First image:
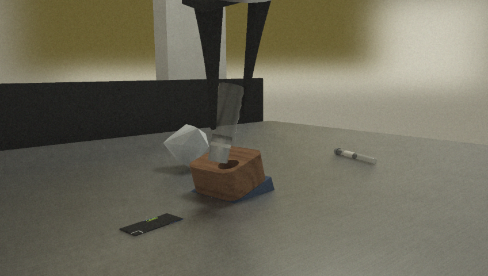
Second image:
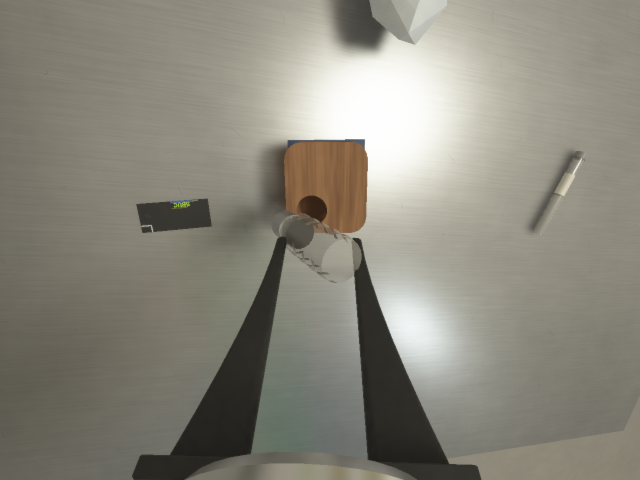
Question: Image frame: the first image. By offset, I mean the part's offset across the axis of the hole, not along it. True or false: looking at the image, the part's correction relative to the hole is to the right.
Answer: True
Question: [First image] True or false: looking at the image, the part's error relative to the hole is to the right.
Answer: False
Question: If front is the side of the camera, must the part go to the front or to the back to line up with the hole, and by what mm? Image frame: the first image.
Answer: To the back, 17 mm.
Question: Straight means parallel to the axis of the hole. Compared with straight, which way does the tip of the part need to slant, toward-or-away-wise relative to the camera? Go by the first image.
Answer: Away from the camera
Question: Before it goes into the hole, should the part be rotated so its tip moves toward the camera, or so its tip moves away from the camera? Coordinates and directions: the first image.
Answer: It should be rotated so its tip moves away from the camera.
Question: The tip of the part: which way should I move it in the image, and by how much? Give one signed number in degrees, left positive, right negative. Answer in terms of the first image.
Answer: -23°
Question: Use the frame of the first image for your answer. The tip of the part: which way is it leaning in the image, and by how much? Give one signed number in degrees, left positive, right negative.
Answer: 23°
